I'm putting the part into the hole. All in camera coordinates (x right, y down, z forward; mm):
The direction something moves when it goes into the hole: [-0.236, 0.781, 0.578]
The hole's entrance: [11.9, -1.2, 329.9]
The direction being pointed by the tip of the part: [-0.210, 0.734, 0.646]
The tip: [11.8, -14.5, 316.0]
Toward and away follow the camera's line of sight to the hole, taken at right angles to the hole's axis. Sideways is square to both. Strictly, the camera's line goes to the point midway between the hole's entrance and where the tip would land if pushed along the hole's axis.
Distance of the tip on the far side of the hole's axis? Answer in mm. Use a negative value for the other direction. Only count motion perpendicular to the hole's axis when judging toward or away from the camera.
-4
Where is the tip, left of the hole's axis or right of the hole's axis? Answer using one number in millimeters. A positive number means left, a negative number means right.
4
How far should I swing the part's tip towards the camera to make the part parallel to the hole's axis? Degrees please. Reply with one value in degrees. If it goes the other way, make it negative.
5
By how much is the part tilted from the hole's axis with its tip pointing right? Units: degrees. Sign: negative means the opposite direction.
1
